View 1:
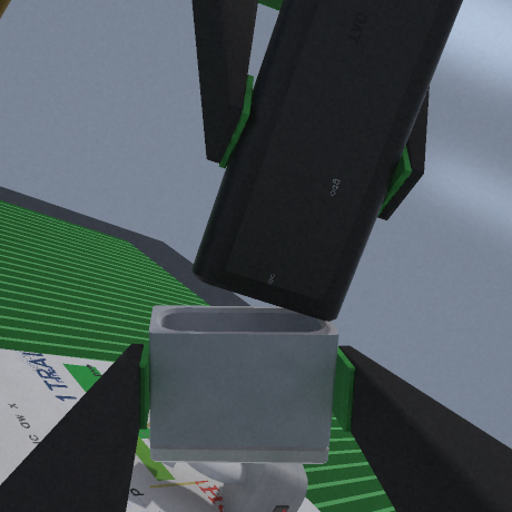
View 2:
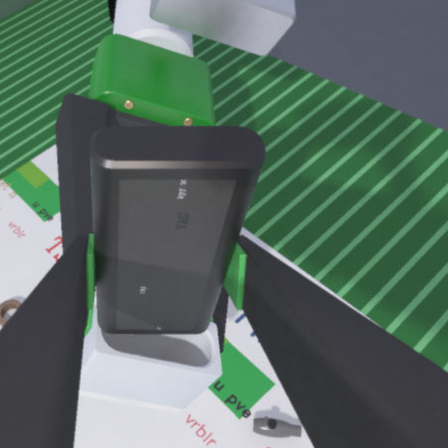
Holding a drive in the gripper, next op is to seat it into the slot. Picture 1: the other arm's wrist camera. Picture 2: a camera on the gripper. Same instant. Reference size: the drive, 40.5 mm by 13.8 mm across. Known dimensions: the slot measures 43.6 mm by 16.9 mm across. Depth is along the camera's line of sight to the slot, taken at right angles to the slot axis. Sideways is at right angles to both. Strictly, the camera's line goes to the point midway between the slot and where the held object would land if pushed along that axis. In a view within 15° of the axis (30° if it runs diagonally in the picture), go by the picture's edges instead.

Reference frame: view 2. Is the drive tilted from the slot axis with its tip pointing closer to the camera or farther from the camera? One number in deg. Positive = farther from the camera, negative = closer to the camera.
14
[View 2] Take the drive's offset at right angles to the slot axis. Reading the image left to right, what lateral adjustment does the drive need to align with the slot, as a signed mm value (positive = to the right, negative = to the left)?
+6.0 mm
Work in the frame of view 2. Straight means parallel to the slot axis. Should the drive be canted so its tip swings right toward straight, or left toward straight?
Left
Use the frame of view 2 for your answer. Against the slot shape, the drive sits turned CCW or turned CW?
CCW
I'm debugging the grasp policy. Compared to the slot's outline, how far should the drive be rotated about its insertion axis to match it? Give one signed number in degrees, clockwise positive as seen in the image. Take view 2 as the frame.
3°
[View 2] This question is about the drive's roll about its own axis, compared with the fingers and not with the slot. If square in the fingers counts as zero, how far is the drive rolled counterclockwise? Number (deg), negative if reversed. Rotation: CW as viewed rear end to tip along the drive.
0
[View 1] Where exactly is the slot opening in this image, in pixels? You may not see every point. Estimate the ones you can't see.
(240, 319)
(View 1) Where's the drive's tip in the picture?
(262, 297)
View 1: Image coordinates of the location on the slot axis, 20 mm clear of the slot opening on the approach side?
(243, 247)
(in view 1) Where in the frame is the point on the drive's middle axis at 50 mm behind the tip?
(330, 112)
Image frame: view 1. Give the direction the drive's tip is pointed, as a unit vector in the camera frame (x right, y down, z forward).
[-0.31, 0.93, 0.19]
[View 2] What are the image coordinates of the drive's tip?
(152, 318)
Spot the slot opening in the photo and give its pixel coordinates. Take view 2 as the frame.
(159, 336)
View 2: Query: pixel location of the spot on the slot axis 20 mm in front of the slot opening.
(181, 309)
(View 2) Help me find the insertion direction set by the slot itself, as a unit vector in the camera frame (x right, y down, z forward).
[-0.30, 0.65, 0.70]
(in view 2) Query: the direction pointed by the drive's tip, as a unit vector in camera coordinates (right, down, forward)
[0.01, 0.63, 0.78]
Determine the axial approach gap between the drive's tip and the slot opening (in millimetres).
7.1 mm
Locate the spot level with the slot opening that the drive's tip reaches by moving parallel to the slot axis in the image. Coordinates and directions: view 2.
(145, 327)
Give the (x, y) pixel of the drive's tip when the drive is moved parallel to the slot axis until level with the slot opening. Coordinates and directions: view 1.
(261, 322)
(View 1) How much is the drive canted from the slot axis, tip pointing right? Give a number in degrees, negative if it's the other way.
-17
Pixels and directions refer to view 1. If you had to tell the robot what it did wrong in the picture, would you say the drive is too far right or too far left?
I'd say it's too far right.
